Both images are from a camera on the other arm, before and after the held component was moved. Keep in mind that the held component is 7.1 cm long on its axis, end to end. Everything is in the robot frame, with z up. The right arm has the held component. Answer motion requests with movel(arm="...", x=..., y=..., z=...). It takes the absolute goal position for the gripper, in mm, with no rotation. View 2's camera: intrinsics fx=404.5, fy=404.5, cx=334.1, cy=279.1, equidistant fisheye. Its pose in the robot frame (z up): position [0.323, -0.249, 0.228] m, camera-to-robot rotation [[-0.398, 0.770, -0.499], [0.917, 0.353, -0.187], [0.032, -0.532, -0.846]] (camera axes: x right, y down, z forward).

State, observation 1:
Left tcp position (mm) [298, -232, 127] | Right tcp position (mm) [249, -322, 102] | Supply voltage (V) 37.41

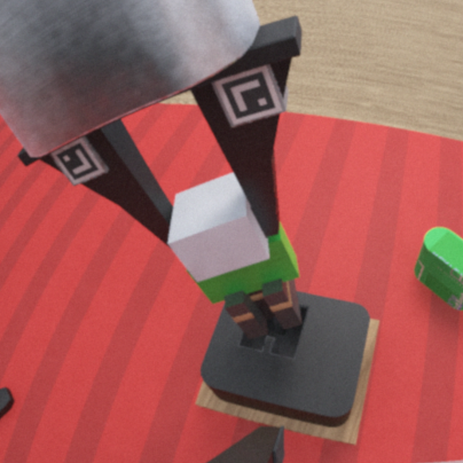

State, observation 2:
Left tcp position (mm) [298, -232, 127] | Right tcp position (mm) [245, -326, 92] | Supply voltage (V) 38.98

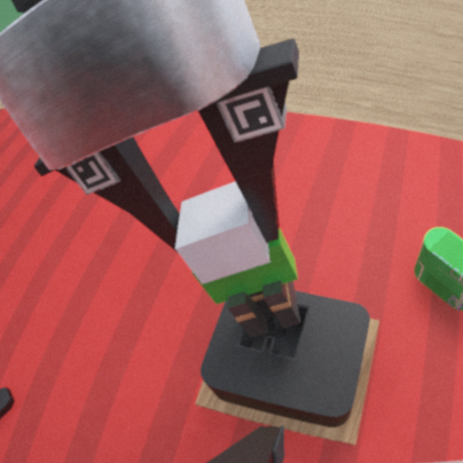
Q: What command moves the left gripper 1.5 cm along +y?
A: movel(arm="left", x=298, y=-217, z=127)
